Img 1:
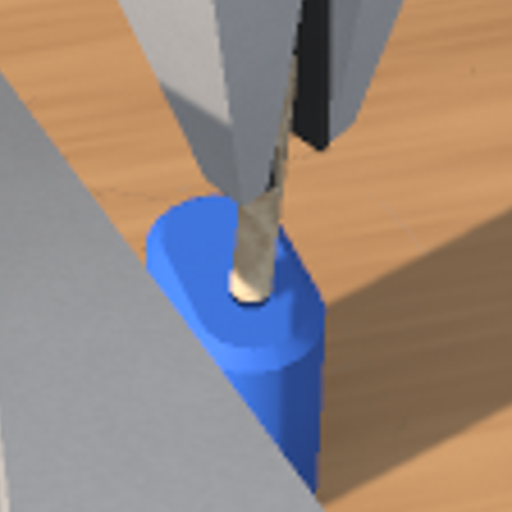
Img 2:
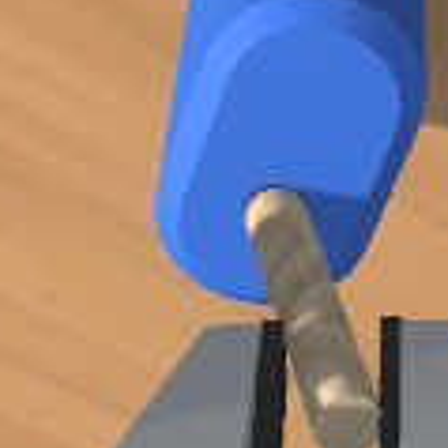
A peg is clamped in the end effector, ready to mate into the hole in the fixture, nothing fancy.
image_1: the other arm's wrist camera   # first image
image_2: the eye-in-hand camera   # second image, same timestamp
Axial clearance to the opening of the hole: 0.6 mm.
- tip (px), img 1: (250, 288)
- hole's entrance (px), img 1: (251, 292)
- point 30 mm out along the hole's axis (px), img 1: (249, 105)
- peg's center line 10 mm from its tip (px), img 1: (258, 219)
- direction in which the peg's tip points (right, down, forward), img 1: [0.01, 0.84, 0.54]
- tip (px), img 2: (276, 216)
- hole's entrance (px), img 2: (277, 212)
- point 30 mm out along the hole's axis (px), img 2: (257, 446)
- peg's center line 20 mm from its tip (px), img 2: (320, 344)
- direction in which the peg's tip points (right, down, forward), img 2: [-0.25, -0.50, 0.83]
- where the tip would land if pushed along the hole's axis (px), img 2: (277, 211)
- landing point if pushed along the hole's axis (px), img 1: (250, 292)

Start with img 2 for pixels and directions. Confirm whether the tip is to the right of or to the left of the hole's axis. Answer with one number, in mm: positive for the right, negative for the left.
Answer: -0.1

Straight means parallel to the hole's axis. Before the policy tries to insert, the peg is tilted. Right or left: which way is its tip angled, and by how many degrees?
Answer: Left, 11 degrees

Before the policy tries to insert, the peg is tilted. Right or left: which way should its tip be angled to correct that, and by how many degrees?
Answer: Right, 11 degrees

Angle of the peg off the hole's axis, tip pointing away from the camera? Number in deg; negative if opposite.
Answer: 5
